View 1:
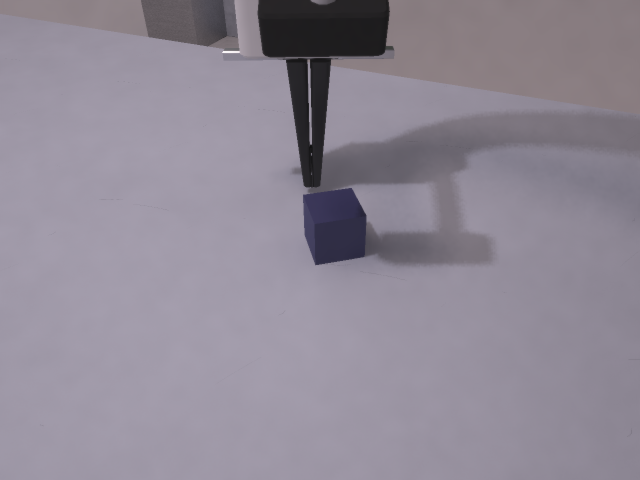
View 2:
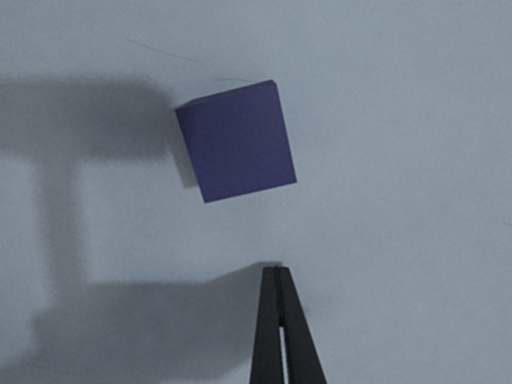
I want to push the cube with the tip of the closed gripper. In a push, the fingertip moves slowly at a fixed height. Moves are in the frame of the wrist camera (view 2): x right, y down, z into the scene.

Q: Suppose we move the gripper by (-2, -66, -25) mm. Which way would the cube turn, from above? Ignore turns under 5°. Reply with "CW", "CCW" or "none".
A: CCW

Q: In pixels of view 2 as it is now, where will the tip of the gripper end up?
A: (275, 122)

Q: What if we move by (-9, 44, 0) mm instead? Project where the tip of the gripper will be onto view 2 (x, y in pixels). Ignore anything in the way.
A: (257, 361)

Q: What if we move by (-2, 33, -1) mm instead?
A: (271, 339)

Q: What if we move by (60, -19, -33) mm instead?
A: (437, 240)
